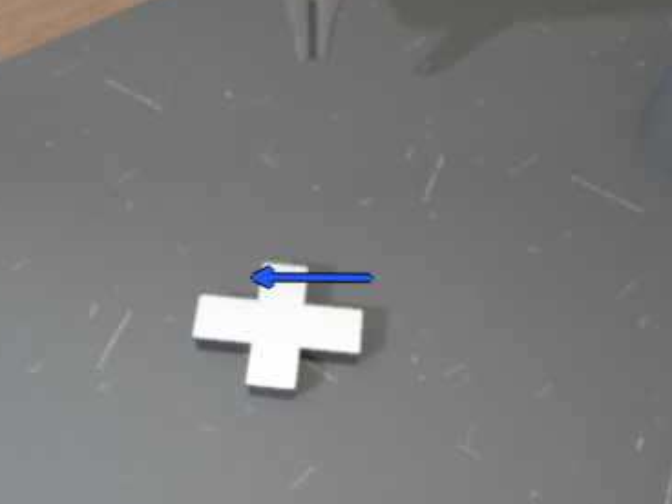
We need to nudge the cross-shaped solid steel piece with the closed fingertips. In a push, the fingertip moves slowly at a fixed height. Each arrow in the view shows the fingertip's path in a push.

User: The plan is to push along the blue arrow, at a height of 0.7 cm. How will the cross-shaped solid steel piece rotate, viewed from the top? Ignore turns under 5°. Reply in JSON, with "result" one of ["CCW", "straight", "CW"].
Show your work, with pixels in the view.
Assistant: The push goes from [369, 277] to [255, 277].
In the view, it goes mostly left.
The center of mass is at [278, 330].
The push's line passes above the center of mass.
Pushing left, above the center of mass, turns it counterclockwise.
Answer: {"result": "CCW"}
